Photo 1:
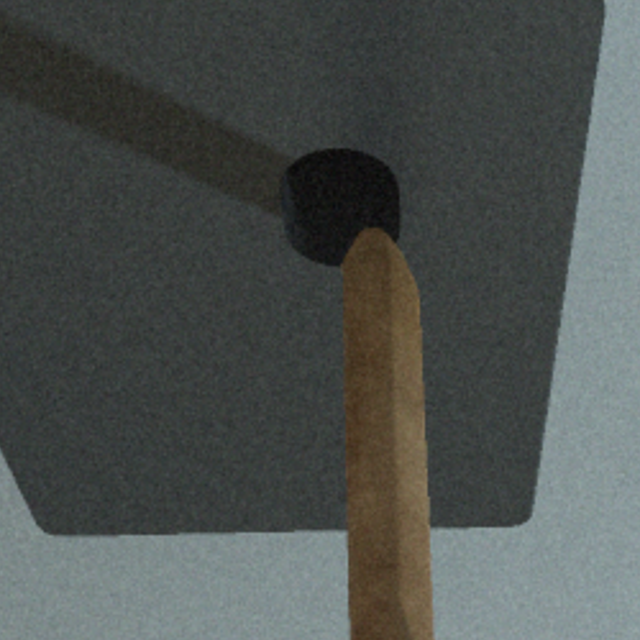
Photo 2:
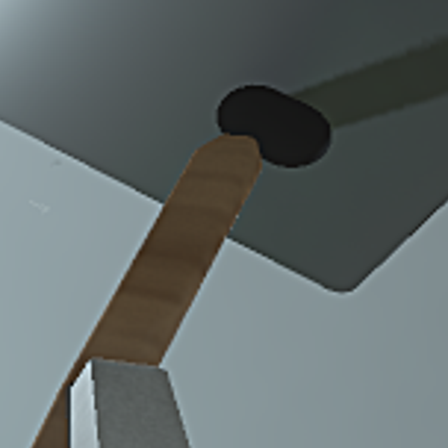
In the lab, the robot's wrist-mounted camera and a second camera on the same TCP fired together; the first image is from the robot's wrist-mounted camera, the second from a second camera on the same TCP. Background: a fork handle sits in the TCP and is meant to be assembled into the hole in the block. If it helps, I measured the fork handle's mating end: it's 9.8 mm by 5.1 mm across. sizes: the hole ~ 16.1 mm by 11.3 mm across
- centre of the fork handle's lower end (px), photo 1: (380, 247)
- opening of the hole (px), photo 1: (341, 210)
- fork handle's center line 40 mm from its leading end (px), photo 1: (392, 613)
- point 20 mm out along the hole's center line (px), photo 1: (342, 383)
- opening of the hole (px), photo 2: (272, 127)
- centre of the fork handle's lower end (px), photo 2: (236, 144)
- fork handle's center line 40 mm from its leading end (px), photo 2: (126, 345)
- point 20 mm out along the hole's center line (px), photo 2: (222, 222)
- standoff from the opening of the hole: 1.9 mm
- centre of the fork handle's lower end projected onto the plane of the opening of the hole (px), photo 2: (240, 135)
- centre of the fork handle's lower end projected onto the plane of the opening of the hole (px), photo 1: (379, 232)

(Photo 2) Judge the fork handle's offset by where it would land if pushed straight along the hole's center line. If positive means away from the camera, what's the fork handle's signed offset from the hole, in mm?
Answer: +3.3 mm

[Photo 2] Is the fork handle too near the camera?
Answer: No

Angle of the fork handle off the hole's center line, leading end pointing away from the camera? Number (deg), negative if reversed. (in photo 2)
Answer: 0

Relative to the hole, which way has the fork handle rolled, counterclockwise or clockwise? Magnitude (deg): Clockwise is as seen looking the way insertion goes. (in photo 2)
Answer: counterclockwise, 28 deg

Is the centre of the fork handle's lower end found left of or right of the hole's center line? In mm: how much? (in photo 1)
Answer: right, 3.7 mm

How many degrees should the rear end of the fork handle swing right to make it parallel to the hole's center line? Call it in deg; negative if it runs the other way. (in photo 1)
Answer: 0
